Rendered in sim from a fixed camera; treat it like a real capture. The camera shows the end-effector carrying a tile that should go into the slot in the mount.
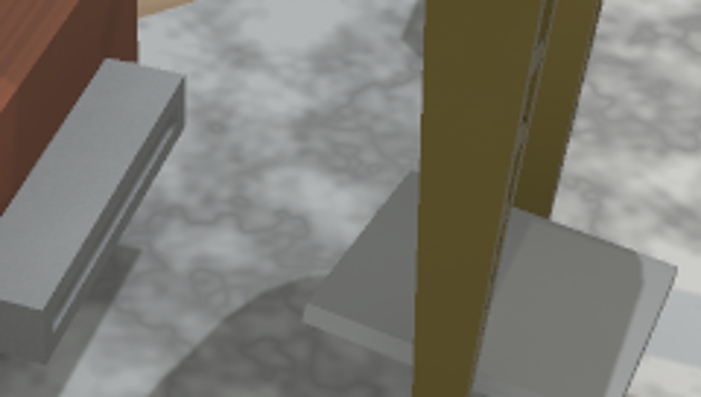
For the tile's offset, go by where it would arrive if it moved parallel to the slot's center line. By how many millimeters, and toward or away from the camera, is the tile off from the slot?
3 mm toward the camera.

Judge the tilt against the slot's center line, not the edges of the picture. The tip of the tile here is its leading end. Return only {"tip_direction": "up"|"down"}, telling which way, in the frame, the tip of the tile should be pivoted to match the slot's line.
{"tip_direction": "down"}

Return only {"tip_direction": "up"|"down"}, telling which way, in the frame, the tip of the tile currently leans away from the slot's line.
{"tip_direction": "up"}

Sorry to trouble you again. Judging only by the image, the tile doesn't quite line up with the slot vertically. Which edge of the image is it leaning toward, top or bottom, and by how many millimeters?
Top, 4 mm
